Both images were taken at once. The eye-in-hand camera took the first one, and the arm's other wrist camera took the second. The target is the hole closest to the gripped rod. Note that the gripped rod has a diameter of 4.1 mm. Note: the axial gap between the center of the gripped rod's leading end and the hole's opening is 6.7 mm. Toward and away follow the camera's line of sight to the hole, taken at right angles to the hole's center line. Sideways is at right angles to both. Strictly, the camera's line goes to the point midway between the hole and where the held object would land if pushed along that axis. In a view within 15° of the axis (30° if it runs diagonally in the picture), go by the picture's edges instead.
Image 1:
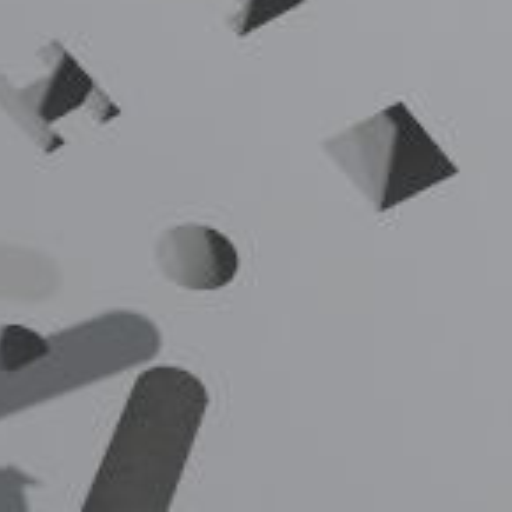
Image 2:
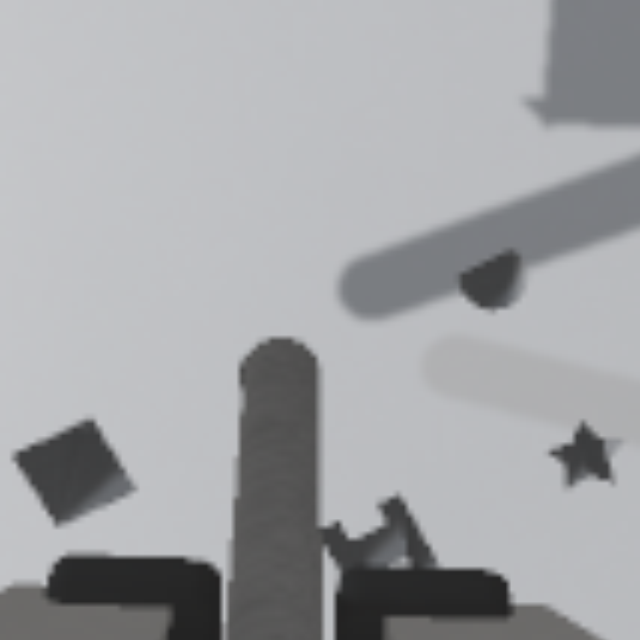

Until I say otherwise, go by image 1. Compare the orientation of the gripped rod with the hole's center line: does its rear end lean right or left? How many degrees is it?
Left, 1°

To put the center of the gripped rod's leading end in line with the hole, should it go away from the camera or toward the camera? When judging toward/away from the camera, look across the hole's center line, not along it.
Toward

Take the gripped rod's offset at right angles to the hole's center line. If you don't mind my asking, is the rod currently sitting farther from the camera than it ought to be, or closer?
farther

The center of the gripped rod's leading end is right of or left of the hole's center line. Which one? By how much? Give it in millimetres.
Right, 1.4 mm

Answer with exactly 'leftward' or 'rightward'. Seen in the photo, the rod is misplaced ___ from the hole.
rightward

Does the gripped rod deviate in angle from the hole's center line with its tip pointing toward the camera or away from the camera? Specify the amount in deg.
Away, 1°

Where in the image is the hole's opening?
(196, 257)

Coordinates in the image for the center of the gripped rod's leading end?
(170, 395)

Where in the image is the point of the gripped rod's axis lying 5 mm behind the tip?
(141, 468)

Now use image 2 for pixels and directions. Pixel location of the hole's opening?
(279, 377)

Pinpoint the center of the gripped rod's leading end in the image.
(281, 370)

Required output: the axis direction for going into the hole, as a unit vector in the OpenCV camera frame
[0.01, -0.34, 0.94]

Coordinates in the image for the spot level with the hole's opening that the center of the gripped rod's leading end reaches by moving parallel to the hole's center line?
(283, 322)

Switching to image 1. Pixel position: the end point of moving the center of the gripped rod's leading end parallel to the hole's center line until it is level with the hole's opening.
(204, 305)
